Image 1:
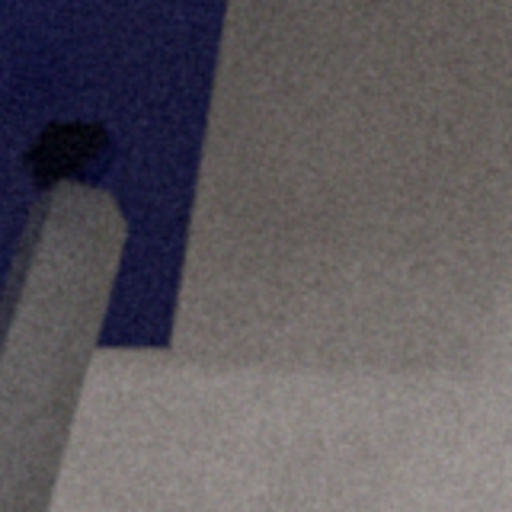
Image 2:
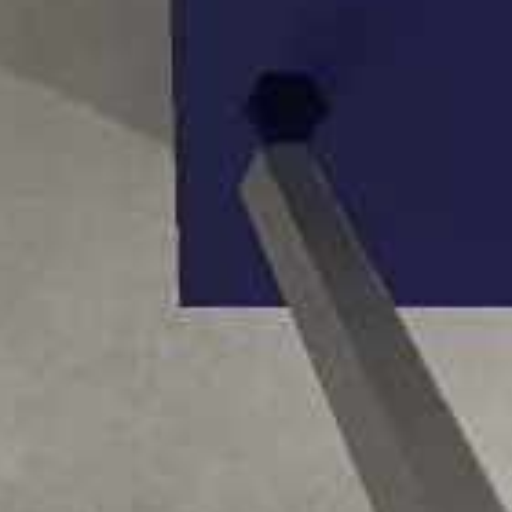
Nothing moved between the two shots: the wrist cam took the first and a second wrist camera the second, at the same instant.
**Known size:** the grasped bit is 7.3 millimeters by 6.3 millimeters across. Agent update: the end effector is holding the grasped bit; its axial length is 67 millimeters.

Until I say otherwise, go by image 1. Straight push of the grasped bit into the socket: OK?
No. Tilt the grasped bit's tail end 21° right, pivoting on its tip. Shift the grasped bit 1.8 mm away from the camera. Then guide it straight in.
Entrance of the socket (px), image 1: (72, 161)
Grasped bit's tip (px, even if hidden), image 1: (81, 213)
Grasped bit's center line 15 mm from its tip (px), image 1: (36, 355)
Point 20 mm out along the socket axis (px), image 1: (113, 326)
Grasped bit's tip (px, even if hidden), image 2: (280, 179)
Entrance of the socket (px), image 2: (285, 111)
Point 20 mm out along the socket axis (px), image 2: (249, 236)
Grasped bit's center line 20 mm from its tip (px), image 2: (331, 286)
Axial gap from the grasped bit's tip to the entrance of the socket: 9.0 mm
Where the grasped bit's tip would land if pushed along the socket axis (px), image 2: (294, 127)
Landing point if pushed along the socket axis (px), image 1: (64, 145)
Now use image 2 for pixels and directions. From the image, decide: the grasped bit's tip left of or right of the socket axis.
Right
